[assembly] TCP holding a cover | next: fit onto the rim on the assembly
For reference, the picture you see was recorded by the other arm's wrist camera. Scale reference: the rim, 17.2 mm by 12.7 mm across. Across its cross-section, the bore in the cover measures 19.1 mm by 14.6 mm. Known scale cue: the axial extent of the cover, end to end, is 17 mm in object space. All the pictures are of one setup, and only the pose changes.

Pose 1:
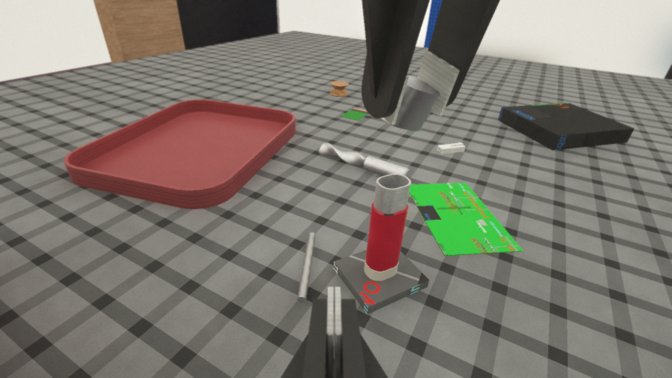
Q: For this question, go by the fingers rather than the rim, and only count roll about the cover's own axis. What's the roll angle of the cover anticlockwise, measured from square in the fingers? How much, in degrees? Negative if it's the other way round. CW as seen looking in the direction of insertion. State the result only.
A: -11
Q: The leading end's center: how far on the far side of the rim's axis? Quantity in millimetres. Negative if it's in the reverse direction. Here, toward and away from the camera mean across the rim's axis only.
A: -2

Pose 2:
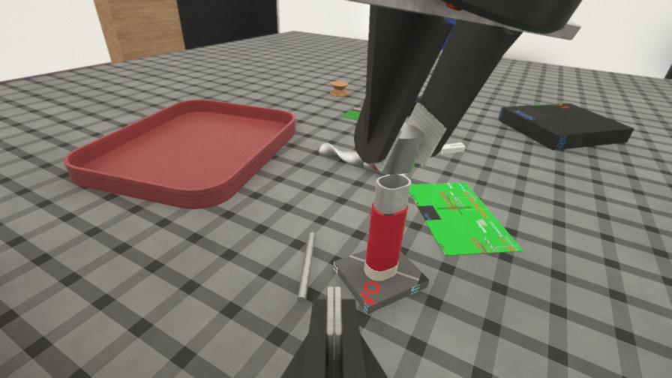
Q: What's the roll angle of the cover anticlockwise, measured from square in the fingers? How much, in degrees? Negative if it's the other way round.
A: 0
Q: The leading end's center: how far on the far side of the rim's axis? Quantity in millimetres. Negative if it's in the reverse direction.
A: -8

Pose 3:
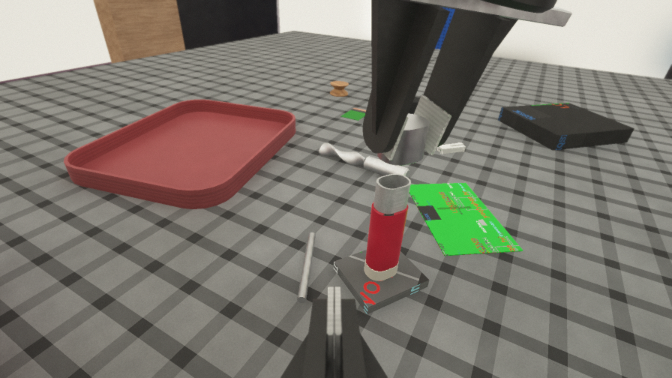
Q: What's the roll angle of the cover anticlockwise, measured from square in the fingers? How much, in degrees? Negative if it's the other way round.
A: 0
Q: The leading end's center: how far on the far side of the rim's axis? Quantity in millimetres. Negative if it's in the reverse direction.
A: 1

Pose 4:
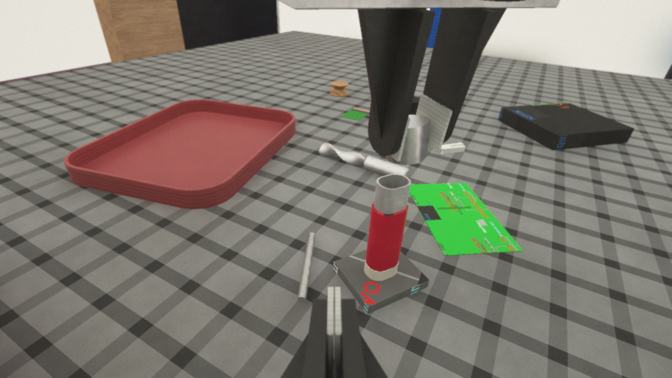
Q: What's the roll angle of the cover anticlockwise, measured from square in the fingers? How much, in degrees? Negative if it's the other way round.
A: 29
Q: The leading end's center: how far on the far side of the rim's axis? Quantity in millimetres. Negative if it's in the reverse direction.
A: 4

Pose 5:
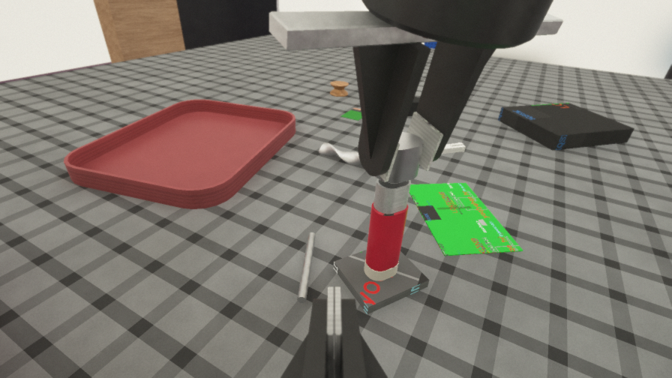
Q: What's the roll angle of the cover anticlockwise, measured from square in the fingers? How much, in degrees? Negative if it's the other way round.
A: 0
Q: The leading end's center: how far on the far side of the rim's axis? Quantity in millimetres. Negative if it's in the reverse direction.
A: 0

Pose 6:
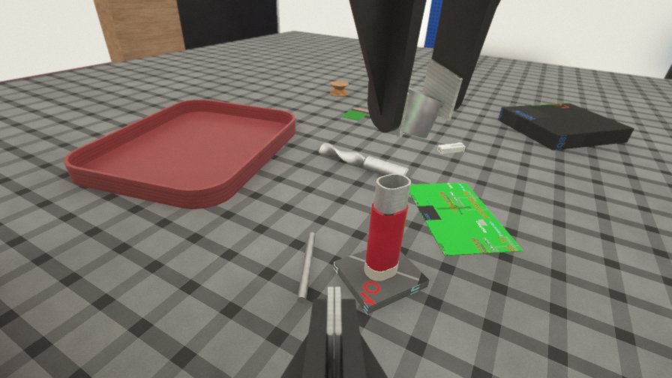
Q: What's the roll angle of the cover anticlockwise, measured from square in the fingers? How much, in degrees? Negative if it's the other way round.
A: 0
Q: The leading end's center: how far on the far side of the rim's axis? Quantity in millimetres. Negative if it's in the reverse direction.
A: 3

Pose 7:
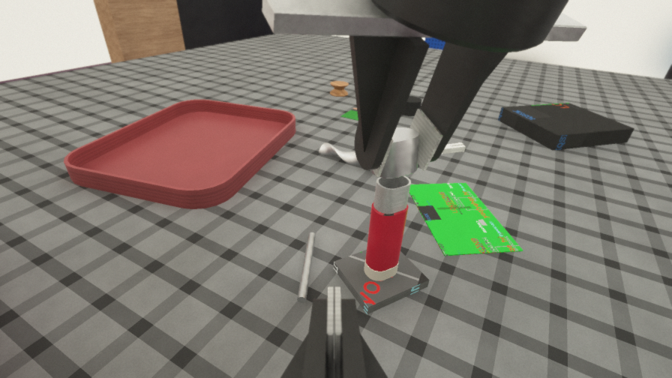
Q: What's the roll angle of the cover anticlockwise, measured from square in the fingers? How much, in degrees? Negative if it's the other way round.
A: -1
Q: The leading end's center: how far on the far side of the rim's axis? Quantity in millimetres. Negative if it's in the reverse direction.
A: -2

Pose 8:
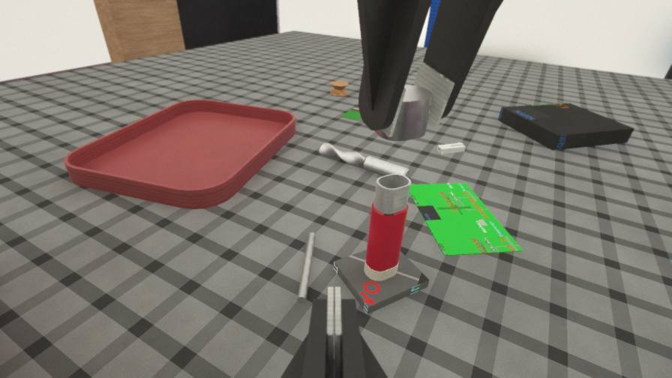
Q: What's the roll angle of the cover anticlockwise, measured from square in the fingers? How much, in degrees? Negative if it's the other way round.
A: -7
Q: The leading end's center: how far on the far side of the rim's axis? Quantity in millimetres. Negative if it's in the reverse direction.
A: -5
